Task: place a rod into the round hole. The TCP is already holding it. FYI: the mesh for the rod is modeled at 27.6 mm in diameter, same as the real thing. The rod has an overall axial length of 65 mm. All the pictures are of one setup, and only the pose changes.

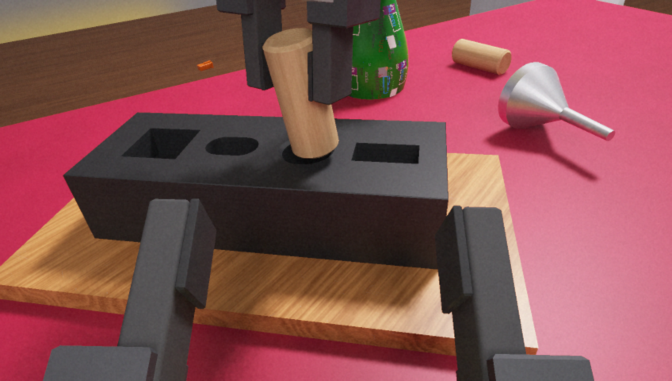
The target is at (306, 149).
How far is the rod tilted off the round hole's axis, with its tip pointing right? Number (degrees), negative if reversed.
7.3
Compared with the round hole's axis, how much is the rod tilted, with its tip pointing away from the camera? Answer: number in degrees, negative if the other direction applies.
2.0
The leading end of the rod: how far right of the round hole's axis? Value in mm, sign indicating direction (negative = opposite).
6
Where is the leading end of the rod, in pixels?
(315, 146)
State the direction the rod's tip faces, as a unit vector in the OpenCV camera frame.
[0.18, 0.76, 0.62]

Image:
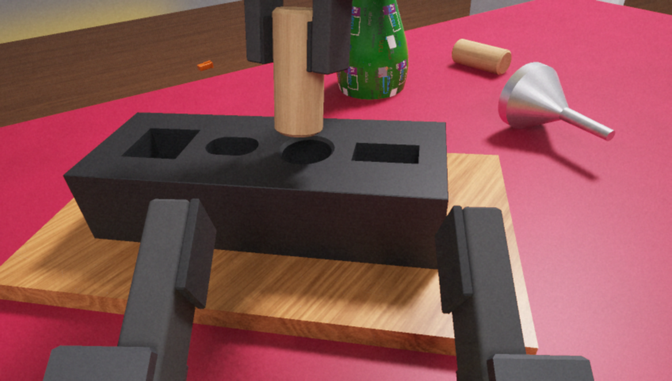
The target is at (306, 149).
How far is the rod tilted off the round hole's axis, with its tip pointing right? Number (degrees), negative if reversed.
-6.7
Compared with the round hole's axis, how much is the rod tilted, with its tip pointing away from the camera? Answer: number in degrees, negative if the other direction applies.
-9.4
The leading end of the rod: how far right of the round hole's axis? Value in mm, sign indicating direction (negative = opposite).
-3
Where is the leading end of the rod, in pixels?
(298, 130)
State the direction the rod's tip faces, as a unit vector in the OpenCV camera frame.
[-0.04, 0.89, 0.45]

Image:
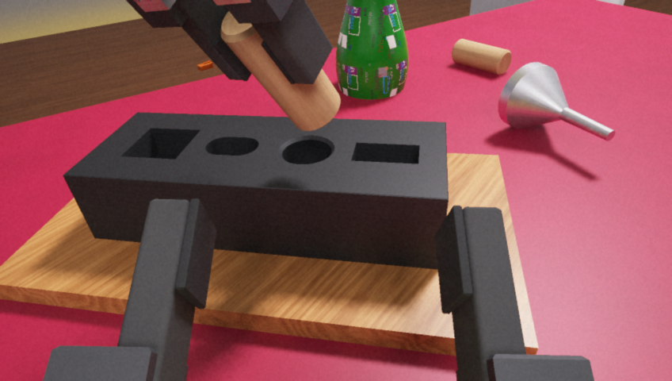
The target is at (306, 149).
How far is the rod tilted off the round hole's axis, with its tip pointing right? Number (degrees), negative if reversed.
24.6
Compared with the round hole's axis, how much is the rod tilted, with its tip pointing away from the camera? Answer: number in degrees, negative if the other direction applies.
19.1
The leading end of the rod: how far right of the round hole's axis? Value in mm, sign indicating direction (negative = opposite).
9
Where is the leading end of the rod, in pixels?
(318, 111)
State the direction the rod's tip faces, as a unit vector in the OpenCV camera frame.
[0.44, 0.47, 0.76]

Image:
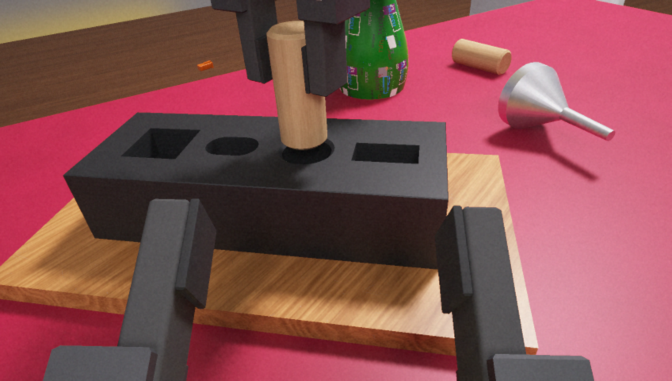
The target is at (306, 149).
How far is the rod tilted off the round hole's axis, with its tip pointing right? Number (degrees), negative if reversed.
-0.4
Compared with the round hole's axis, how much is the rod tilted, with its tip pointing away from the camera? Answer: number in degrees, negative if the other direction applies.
0.3
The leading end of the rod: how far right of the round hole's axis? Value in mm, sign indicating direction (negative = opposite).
-1
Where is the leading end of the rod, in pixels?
(304, 139)
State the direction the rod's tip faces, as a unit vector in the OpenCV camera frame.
[0.05, 0.80, 0.60]

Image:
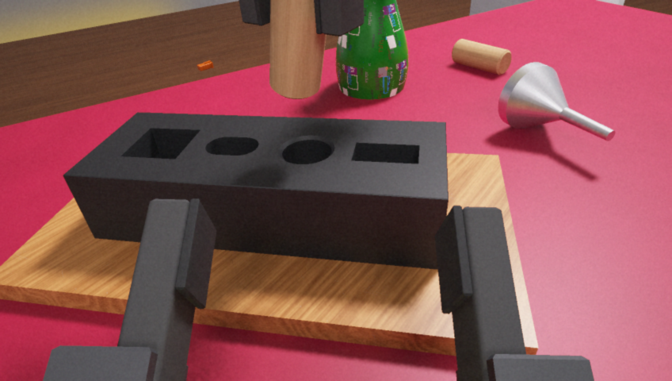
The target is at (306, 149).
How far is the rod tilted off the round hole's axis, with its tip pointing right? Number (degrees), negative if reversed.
-8.8
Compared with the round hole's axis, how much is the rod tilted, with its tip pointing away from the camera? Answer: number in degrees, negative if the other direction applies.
13.2
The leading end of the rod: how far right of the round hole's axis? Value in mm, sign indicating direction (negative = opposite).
-3
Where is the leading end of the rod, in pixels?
(294, 86)
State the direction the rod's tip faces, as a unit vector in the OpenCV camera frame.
[-0.12, 0.66, 0.75]

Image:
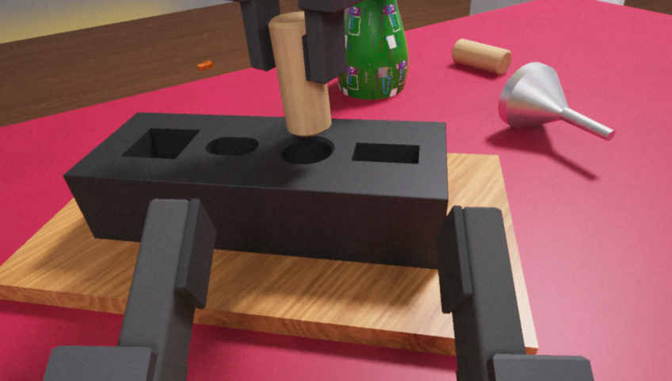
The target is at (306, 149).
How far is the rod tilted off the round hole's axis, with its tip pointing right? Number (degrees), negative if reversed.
2.3
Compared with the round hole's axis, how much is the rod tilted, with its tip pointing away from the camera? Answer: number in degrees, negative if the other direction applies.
-1.9
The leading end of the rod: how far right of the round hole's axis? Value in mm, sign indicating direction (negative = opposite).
3
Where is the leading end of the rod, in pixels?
(309, 127)
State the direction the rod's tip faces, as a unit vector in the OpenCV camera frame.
[0.10, 0.81, 0.57]

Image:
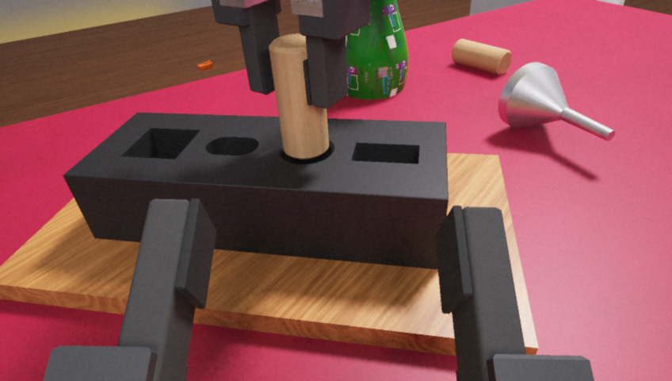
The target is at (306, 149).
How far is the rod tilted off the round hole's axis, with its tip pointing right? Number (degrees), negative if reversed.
0.0
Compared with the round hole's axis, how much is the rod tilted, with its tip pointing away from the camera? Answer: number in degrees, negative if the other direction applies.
0.0
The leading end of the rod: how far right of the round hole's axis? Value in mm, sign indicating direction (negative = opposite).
0
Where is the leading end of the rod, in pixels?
(306, 149)
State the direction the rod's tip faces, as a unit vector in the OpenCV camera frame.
[0.06, 0.80, 0.60]
